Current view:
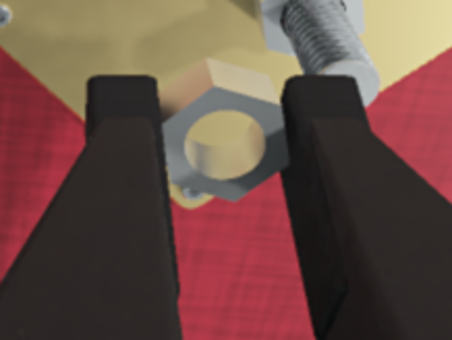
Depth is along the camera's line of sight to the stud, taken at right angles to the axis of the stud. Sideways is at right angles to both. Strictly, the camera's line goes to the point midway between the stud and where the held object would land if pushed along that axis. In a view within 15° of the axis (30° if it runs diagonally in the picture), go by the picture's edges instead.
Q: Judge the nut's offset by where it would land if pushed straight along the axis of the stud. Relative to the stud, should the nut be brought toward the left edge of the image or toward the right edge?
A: It should be brought toward the right edge.

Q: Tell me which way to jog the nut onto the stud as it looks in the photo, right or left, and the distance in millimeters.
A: Right, 18 millimeters

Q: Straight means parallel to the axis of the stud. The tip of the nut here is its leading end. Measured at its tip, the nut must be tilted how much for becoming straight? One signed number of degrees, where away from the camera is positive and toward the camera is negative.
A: -7°

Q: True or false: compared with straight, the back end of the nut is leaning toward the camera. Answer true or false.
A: true

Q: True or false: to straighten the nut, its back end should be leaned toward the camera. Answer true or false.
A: false
